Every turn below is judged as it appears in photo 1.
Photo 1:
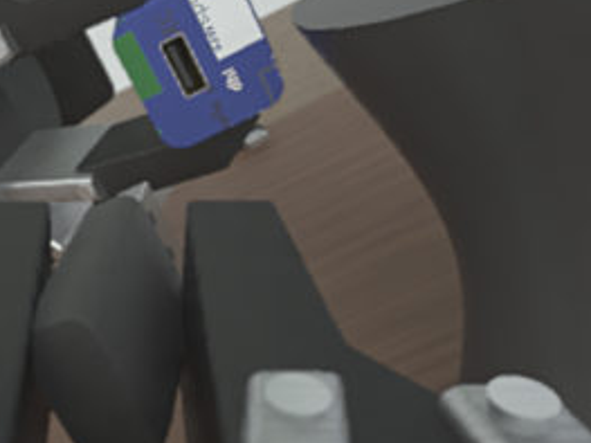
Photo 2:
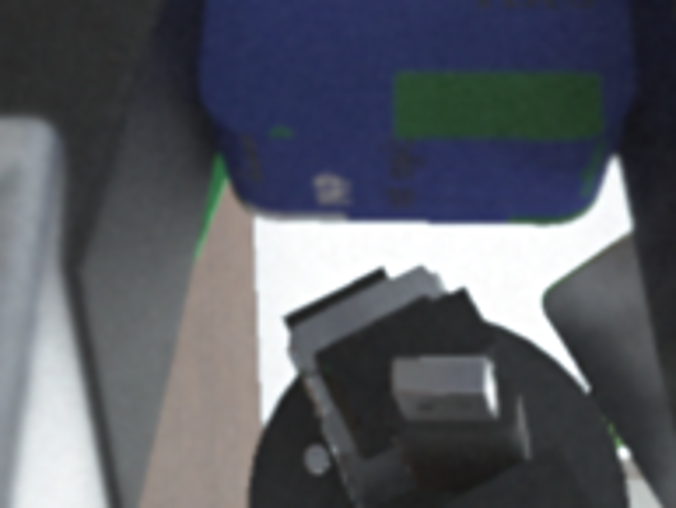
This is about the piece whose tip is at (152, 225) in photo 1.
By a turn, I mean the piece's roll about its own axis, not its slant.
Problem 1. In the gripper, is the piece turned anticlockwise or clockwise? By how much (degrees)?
28 degrees anticlockwise
